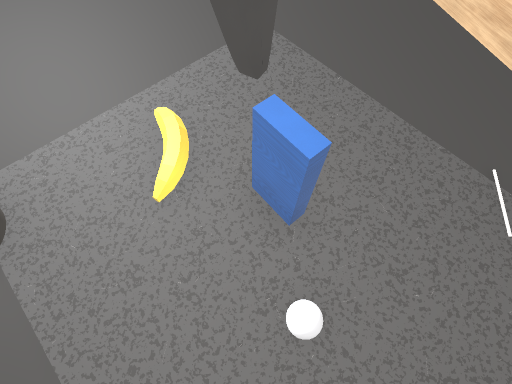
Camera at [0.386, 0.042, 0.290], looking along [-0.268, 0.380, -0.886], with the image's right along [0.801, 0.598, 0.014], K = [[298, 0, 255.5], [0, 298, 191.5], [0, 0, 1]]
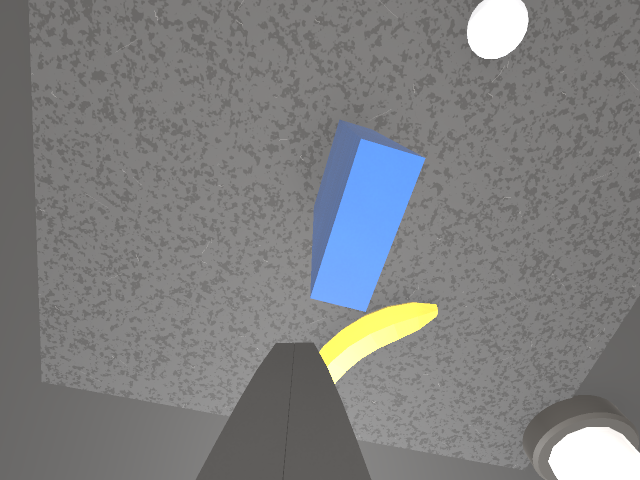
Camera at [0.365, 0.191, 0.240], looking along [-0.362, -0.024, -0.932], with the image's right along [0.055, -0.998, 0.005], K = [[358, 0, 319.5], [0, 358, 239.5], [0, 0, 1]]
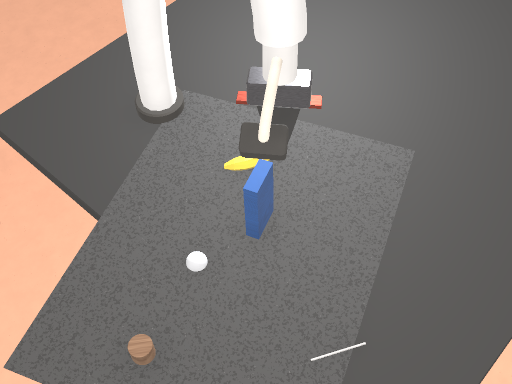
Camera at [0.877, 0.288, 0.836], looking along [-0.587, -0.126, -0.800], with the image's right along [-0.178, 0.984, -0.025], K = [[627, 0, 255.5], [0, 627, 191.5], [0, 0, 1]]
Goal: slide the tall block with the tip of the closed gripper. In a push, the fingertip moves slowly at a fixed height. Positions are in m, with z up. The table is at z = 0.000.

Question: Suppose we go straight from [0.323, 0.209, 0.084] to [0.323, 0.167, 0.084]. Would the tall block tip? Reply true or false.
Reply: true
